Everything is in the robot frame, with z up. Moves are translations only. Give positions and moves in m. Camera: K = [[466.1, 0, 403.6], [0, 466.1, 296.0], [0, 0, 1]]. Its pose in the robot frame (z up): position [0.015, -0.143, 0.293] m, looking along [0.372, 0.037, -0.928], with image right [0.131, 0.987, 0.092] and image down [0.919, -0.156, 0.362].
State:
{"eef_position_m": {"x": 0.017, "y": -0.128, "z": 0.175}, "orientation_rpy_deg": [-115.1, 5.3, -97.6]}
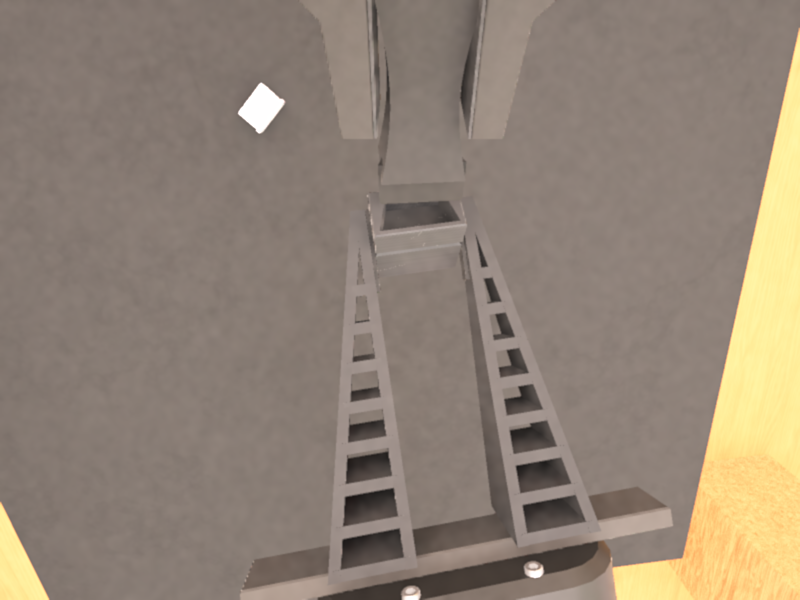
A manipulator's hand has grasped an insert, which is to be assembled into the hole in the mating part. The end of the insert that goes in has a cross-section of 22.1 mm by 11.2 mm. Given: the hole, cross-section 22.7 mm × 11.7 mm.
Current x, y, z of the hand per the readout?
{"x": 0.017, "y": -0.128, "z": 0.175}
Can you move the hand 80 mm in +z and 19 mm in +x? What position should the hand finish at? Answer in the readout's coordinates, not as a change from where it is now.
{"x": 0.036, "y": -0.128, "z": 0.255}
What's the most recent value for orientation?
[-115.1, 5.3, -97.6]
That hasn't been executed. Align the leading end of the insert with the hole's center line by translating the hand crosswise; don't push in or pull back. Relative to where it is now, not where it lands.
{"x": 0.002, "y": -0.001, "z": 0.002}
